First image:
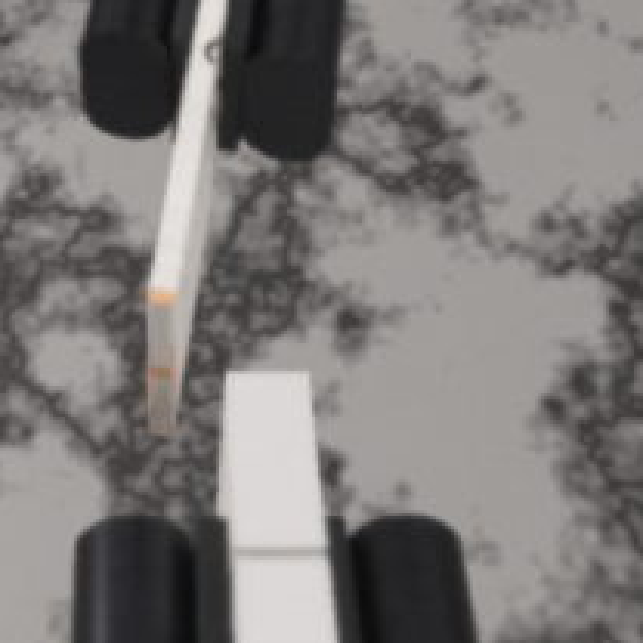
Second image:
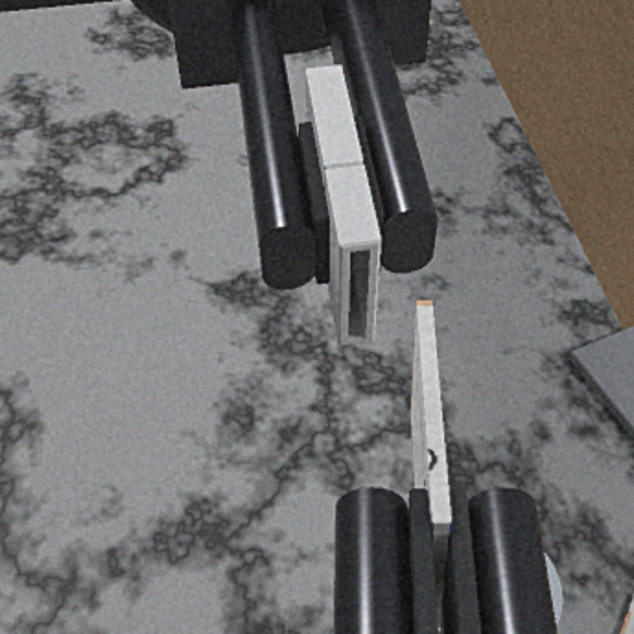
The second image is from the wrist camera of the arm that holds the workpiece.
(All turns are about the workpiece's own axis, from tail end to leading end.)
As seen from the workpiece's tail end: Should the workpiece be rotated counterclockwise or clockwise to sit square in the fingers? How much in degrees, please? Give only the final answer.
0°

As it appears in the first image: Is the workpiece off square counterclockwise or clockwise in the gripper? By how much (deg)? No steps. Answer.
0°
